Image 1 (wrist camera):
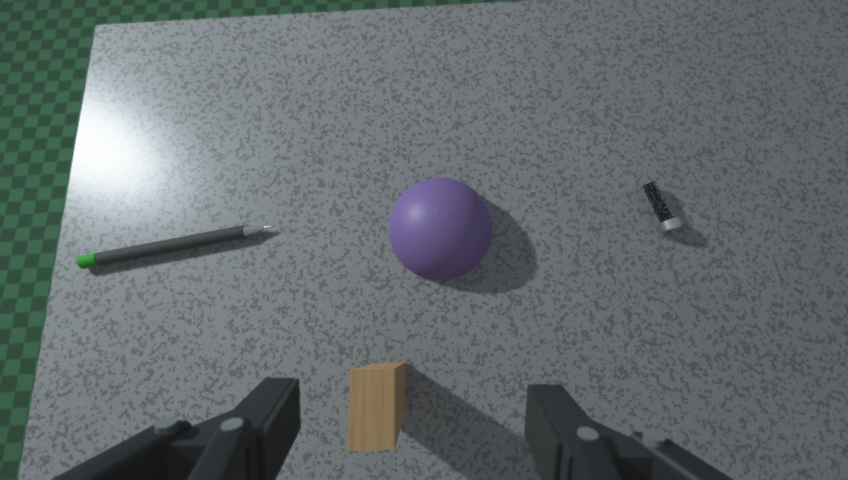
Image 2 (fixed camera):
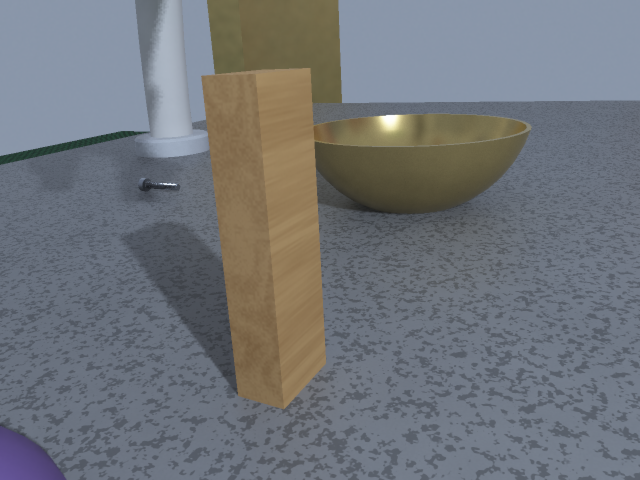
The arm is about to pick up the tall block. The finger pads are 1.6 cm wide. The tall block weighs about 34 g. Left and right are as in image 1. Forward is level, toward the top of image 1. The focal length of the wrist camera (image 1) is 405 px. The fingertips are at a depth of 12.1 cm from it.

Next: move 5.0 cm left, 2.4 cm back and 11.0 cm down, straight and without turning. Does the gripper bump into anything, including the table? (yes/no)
yes

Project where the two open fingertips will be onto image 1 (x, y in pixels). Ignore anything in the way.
(263, 425) and (386, 428)

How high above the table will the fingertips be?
3.7 cm

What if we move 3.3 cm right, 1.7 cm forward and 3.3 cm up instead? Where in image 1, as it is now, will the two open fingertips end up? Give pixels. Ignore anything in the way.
(408, 341) and (697, 348)

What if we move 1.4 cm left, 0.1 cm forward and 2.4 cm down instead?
(282, 391) and (470, 396)

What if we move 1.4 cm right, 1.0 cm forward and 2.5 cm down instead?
(360, 364) and (544, 369)

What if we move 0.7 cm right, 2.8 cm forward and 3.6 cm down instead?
(348, 318) and (515, 322)

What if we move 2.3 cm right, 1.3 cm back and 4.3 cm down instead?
(387, 423) and (558, 428)

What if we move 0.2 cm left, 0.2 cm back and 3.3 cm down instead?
(319, 397) and (498, 401)

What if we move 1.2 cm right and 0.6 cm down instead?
(345, 400) and (559, 406)

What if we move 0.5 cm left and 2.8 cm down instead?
(308, 393) and (491, 398)
